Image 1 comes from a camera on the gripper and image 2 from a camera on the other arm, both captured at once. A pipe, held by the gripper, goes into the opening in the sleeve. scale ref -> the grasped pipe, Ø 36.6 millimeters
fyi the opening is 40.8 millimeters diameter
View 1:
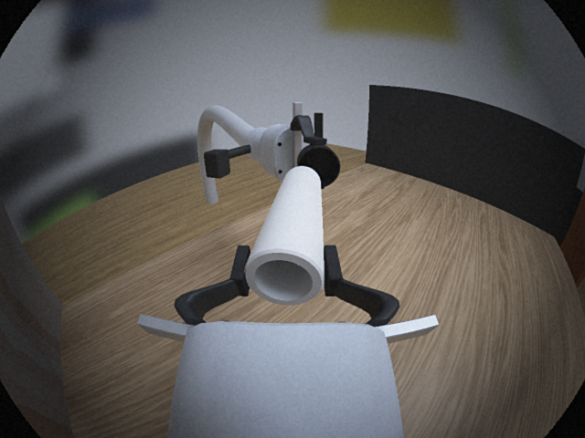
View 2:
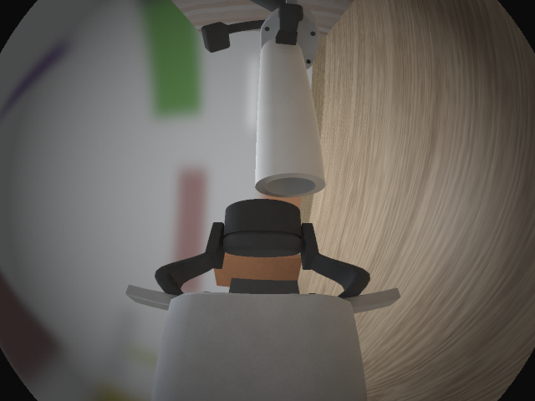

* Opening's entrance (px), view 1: x=319, y=167
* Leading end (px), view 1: x=302, y=184
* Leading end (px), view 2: x=290, y=187
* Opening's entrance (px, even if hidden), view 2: x=262, y=212
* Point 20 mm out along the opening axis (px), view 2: x=263, y=182
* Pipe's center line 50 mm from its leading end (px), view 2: x=286, y=113
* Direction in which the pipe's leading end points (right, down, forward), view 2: [0.00, 0.96, -0.27]
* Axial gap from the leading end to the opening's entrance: 8.2 mm
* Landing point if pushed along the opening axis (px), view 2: x=291, y=202
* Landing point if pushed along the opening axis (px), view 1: x=301, y=181

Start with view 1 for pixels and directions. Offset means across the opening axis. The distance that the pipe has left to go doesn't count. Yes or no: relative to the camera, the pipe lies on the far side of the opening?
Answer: Yes

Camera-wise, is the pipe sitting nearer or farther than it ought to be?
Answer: farther

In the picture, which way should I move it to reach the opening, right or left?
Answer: right

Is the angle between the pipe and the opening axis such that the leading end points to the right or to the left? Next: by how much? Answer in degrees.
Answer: Right, 6°

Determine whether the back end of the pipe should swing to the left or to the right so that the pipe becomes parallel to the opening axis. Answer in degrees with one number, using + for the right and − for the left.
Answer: 6

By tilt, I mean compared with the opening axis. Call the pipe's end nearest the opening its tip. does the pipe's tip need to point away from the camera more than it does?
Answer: no

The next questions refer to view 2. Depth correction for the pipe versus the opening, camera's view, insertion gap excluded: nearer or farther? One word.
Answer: farther

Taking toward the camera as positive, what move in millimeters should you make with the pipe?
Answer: -16.5 mm
